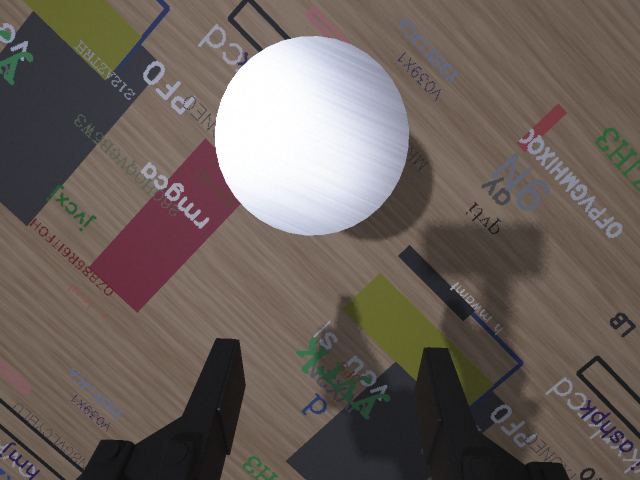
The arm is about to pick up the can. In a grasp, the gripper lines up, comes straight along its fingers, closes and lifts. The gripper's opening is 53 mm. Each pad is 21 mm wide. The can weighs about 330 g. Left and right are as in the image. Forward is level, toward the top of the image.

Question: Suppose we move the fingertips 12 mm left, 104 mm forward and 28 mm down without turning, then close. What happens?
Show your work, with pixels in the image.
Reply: Open fingertips: (214, 30) and (375, 33)
Their height above the table: 121 mm
Way in: a finger hits the can at (384, 70).
Answer: A finger hits the can on the way in.

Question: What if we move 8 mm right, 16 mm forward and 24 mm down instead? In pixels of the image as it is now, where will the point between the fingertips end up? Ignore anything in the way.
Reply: (354, 294)

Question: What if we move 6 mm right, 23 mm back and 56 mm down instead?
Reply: (344, 357)
